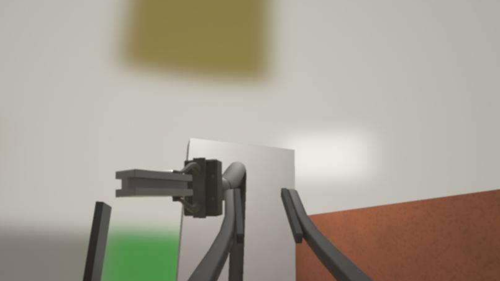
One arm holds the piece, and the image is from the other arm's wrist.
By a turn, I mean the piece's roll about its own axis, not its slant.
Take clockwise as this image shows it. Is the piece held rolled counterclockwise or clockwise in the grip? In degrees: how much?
3 degrees counterclockwise
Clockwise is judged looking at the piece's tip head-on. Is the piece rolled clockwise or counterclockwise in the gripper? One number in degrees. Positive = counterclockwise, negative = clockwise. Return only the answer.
3
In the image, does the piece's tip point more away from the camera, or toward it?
Toward
